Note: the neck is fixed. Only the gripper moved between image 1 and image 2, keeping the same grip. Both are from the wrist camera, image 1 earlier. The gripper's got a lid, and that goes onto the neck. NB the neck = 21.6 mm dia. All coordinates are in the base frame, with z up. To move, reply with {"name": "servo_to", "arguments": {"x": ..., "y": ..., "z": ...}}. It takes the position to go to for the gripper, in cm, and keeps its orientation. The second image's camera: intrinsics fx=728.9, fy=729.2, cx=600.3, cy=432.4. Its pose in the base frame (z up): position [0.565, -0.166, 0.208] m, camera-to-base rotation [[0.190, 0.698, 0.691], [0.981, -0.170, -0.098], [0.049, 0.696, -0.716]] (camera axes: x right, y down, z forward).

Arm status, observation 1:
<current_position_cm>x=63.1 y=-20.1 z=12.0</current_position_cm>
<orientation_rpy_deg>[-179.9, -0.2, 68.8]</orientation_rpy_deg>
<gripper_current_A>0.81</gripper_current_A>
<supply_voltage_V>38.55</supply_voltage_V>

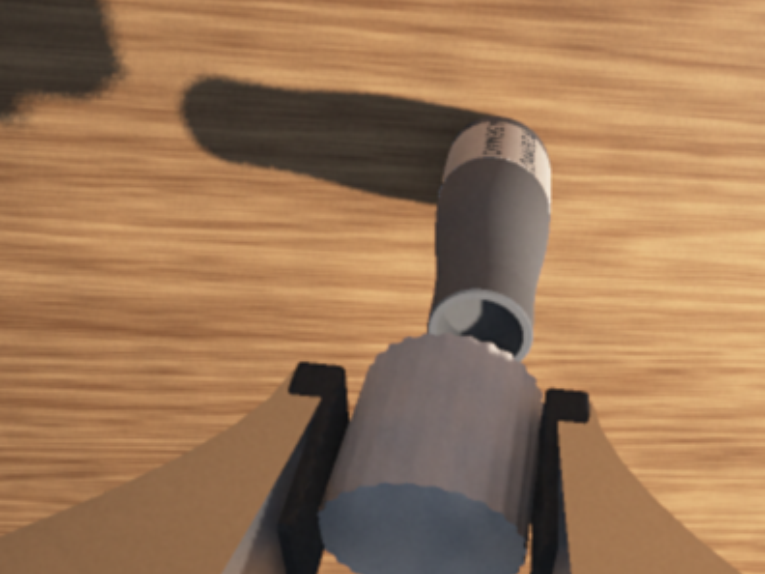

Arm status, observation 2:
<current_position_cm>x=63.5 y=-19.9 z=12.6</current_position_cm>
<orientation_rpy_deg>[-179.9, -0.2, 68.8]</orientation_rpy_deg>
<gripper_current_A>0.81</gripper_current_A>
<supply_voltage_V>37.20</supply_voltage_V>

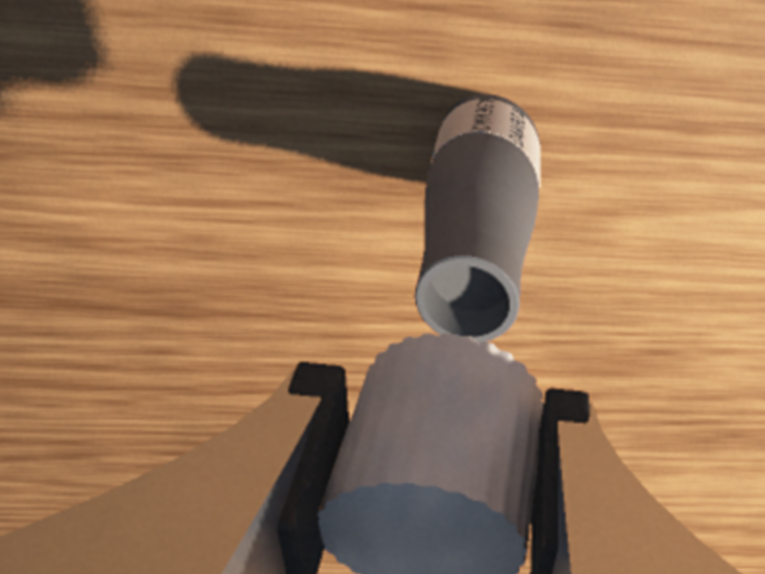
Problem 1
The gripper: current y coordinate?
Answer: -19.9 cm
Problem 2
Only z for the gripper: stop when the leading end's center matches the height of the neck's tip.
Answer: {"name": "servo_to", "arguments": {"x": 63.5, "y": -19.9, "z": 8.4}}
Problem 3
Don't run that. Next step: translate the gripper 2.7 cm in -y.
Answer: {"name": "servo_to", "arguments": {"x": 63.5, "y": -22.6, "z": 12.6}}
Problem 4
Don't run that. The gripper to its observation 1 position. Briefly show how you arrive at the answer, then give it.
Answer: Now at x=63.5 y=-19.9 z=12.6
Move by x=-0.4 y=-0.2 z=-0.6
x: 63.5 - 0.4 = 63.1
y: -19.9 - 0.2 = -20.1
z: 12.6 - 0.6 = 12.0
So: {"name": "servo_to", "arguments": {"x": 63.1, "y": -20.1, "z": 12.0}}
